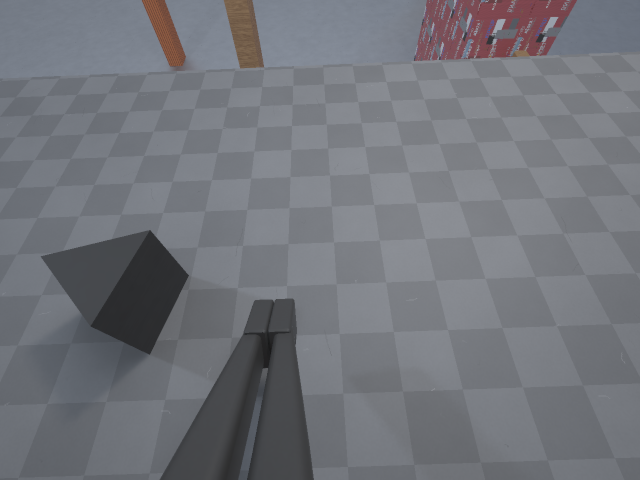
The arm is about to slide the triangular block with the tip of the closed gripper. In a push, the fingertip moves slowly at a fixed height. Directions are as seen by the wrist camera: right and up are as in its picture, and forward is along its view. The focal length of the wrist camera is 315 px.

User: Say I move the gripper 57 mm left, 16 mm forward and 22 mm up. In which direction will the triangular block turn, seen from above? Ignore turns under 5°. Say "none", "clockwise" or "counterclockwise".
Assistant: counterclockwise

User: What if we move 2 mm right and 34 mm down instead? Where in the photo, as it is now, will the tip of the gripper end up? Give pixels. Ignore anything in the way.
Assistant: (283, 416)

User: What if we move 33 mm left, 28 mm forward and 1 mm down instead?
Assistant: (206, 302)

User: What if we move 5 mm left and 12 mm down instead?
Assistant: (262, 351)

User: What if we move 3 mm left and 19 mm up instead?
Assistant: (267, 257)

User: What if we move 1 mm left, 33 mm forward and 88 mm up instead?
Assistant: (284, 97)

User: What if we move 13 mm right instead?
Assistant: (314, 316)
